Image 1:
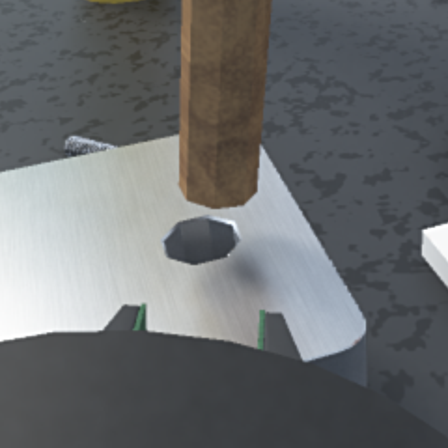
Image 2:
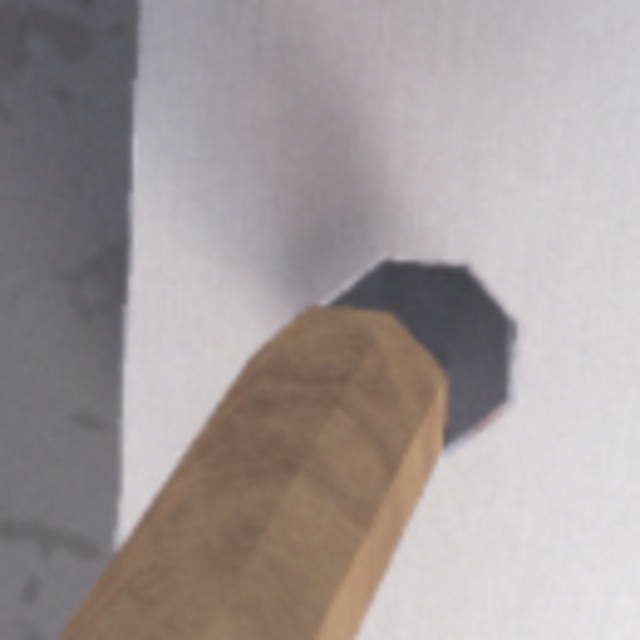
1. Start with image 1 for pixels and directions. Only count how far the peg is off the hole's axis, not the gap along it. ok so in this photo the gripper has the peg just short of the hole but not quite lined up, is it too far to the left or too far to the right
too far to the right
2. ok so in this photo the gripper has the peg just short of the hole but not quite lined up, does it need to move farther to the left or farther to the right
farther to the left
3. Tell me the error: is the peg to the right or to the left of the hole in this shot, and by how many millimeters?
To the right, 5.4 millimeters
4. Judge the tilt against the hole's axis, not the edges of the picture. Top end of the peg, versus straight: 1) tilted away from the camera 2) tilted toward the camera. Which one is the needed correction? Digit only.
2
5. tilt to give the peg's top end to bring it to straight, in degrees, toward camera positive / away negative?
+2°
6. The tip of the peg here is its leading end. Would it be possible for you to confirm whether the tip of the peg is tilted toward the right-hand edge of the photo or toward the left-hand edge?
It is tilted toward the left-hand edge.
